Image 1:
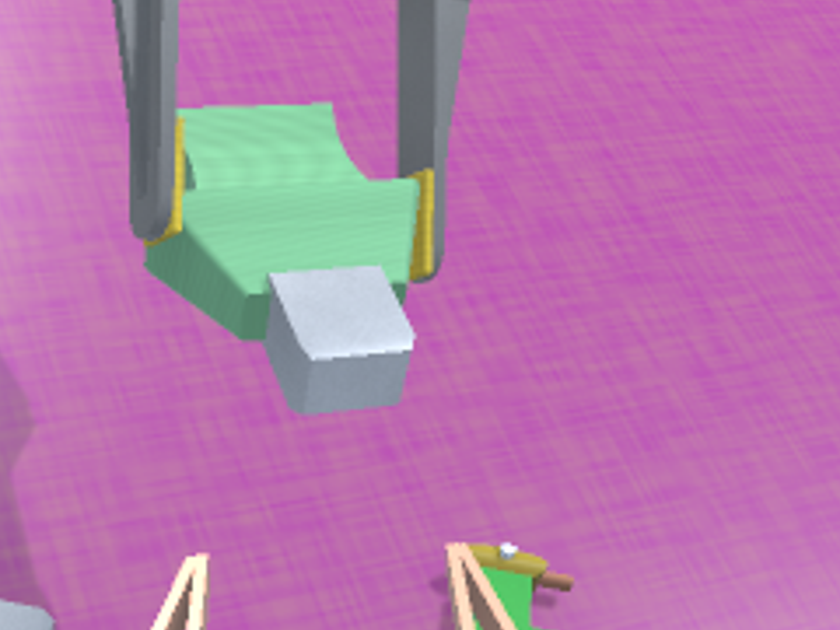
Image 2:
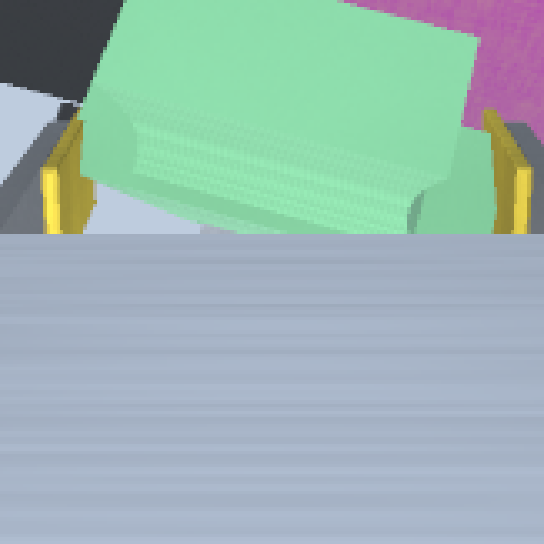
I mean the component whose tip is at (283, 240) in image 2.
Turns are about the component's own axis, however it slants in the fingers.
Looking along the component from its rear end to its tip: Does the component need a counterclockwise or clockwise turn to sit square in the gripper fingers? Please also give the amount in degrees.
counterclockwise, 16°
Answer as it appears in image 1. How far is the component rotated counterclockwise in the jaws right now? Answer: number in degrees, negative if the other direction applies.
16
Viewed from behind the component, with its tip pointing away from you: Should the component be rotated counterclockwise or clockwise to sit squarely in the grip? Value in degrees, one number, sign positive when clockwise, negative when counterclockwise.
-16
